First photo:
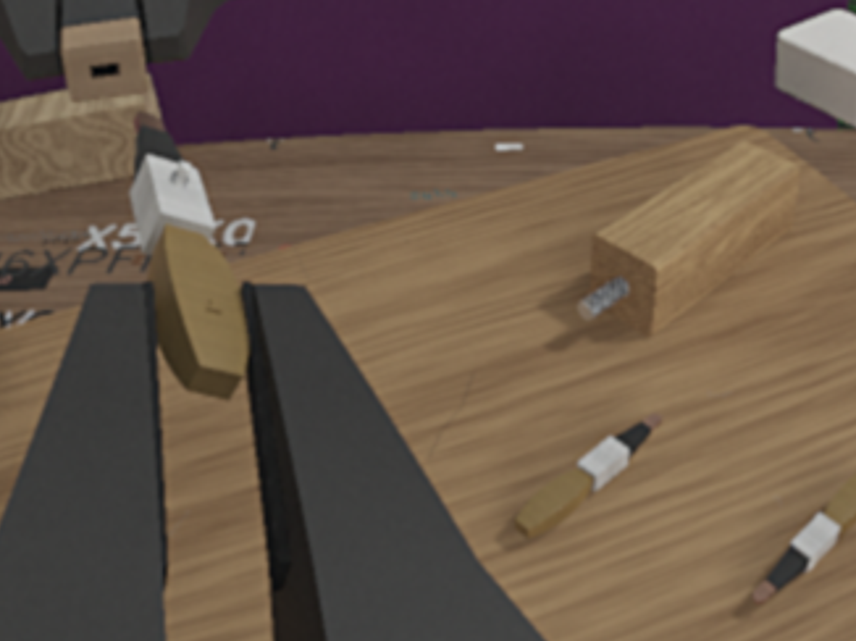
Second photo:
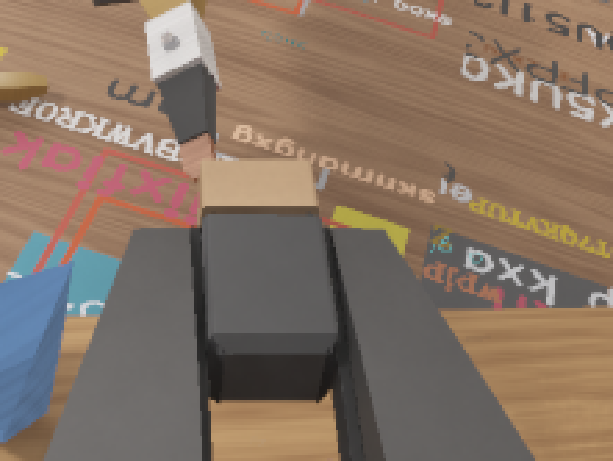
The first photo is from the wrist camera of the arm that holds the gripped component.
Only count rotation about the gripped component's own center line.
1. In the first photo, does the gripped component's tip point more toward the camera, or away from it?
Away

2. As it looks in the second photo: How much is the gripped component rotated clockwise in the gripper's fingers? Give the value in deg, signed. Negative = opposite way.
-20

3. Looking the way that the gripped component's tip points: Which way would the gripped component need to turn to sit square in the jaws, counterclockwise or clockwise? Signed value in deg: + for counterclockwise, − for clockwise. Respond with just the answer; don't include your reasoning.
20

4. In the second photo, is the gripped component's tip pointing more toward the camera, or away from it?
Toward

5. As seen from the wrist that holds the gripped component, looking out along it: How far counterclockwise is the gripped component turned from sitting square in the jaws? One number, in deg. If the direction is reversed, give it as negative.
-20

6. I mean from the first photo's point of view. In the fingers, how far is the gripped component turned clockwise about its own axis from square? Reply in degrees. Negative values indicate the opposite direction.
20
